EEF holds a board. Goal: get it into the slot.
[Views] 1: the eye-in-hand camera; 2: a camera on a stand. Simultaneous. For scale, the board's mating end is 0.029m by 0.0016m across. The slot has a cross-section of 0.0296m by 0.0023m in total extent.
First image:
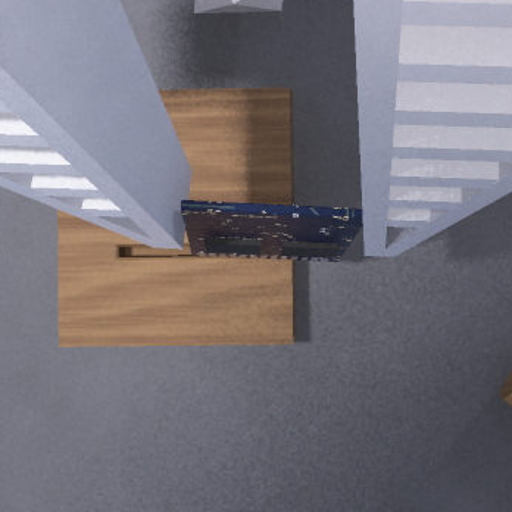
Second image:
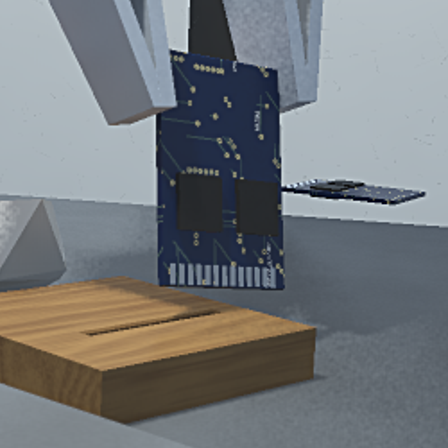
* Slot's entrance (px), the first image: (189, 251)
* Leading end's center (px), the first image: (265, 254)
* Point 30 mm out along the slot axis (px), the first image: (157, 265)
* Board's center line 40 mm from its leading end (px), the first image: (274, 212)
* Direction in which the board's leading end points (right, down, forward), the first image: [-0.11, 0.27, 0.96]
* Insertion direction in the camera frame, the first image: [0.03, 0.03, 1.00]
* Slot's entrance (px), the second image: (154, 321)
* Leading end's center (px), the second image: (223, 288)
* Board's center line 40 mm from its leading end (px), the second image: (219, 71)
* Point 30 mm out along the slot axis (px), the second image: (161, 149)
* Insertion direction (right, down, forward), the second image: [-0.06, 0.99, 0.14]
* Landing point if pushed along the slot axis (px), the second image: (222, 310)
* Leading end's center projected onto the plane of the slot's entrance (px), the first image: (268, 253)
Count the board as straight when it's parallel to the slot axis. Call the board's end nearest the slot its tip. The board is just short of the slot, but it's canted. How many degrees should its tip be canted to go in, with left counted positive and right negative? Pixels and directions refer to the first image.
-8°
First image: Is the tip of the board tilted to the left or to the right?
The tip is tilted to the left.
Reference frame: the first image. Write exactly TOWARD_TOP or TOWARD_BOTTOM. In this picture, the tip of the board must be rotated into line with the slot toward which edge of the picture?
TOWARD_TOP
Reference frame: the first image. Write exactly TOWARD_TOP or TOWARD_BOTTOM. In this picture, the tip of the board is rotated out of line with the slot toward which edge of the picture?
TOWARD_BOTTOM
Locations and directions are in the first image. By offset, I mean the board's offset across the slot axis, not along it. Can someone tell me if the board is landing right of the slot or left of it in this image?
It's landing right of it.
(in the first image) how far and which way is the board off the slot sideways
16.0 mm right
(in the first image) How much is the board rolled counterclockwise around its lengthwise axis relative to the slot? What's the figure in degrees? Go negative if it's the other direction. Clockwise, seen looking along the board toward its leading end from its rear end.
-3
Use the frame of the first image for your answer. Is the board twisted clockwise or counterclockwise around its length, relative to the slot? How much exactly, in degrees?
Clockwise, 3°
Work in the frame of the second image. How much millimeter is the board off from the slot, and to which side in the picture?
12.0 mm to the right
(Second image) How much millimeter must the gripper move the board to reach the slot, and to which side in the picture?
12.0 mm to the left
